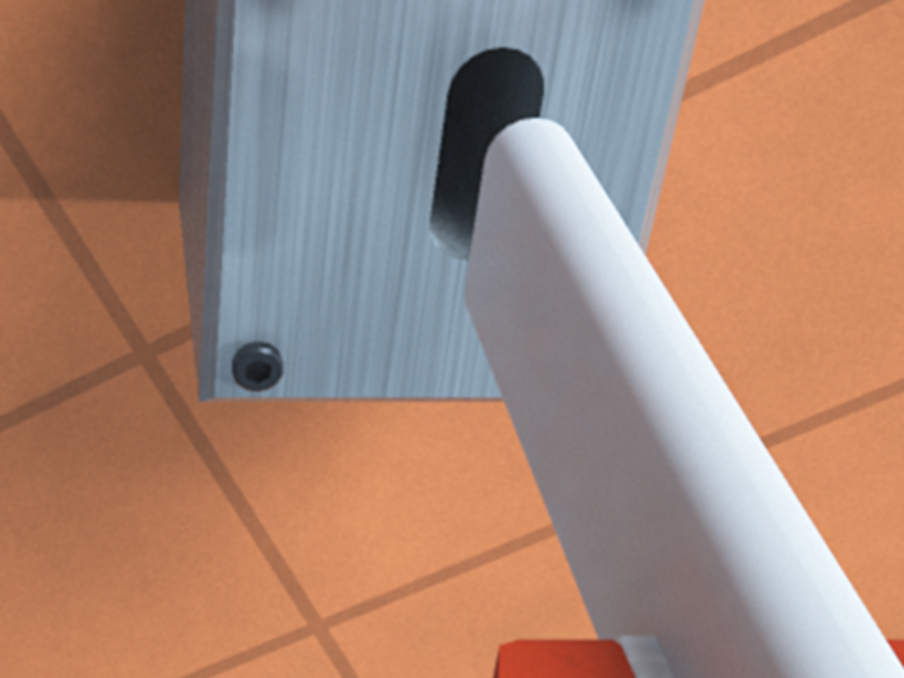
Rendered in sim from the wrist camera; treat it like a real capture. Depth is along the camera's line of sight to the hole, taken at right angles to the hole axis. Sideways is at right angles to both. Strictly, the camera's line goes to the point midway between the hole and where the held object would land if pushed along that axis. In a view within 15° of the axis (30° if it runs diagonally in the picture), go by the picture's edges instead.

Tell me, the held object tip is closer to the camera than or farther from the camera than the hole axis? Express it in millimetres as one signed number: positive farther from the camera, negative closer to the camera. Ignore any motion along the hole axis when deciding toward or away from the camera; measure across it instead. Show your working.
Tip at [513, 221], hole at [485, 158]
Gap along the axis ≈ 12.0 mm
Pushed straight in, it lands at [484, 163]
Its miss has a component of 4.1 px farther from the camera
Scale that way ≈ 9.8 px/mm
Offset = 4.1 / 9.8 = 0.4 mm
=> 0.4

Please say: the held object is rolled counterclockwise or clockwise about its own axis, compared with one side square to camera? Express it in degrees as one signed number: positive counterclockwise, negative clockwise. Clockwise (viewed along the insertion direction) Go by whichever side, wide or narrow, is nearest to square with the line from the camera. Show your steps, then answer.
Across its tip, its midline runs from [485, 221] to [541, 221]
Square to the camera, that would run from [487, 234] to [540, 207]
So it's rolled about 32° clockwise
=> -32

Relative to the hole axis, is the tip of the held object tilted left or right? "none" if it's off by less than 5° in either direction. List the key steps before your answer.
Tip at [513, 221]
50 mm back along its center line: [700, 597]
If it were straight, that would be at [703, 597]
The difference has a component of 3.1 px left
At about 18.05 px/mm, that's 3.1 / 18.05 = 0.2 mm
Its tail end leans asin(0.2 / 50) = 0° that way
=> none

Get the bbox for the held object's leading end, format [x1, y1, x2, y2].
[476, 128, 553, 307]

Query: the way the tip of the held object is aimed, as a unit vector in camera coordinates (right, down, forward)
[0.00, -0.59, 0.81]
